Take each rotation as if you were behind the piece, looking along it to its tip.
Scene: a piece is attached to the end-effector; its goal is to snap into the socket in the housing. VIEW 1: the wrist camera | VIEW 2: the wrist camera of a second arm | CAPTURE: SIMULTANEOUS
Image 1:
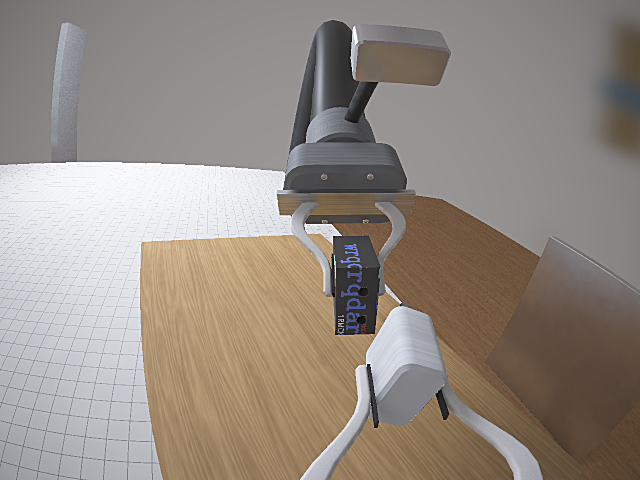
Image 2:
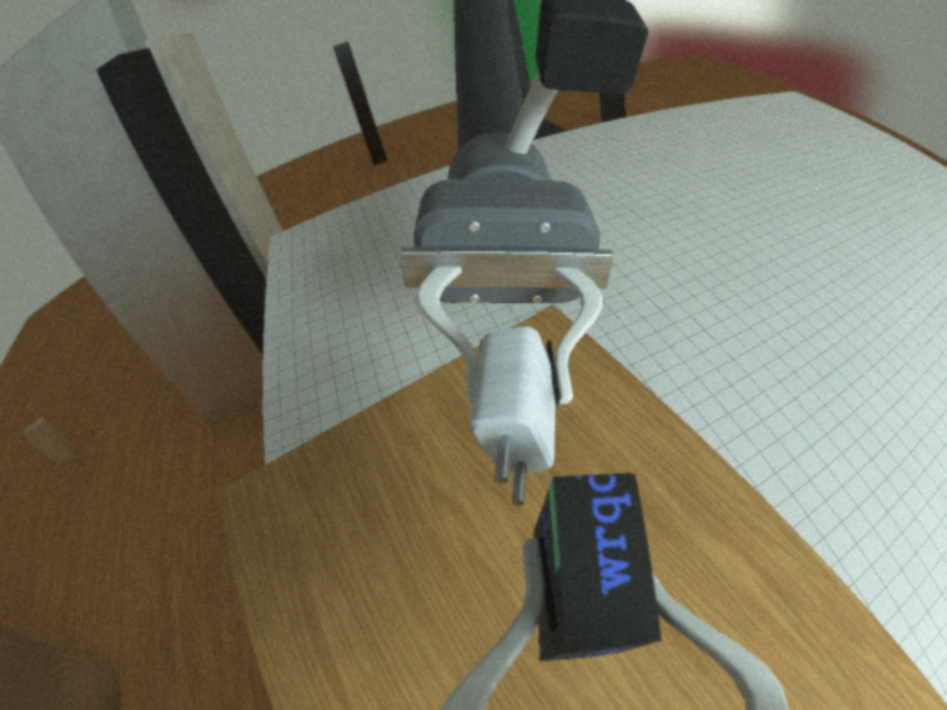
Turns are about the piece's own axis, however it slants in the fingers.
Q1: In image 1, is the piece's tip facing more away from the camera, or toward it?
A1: Away
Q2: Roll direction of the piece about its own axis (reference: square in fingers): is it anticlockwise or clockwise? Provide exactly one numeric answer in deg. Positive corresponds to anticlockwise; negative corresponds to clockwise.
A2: -21
